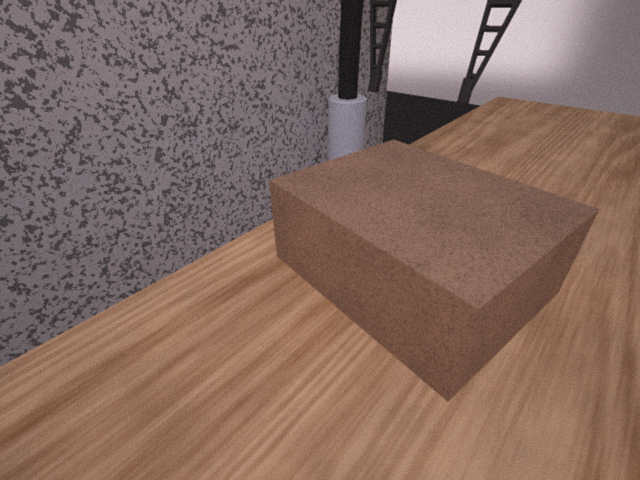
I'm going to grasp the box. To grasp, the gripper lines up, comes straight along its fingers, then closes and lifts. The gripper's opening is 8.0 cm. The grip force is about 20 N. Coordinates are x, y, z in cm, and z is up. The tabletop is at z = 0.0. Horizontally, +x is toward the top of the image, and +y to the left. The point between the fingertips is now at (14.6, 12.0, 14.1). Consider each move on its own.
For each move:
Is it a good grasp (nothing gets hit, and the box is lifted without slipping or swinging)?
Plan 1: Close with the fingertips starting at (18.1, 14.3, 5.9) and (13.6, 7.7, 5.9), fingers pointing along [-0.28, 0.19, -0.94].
No.
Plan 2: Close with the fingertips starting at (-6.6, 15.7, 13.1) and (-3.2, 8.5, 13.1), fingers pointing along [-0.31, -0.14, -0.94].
No.
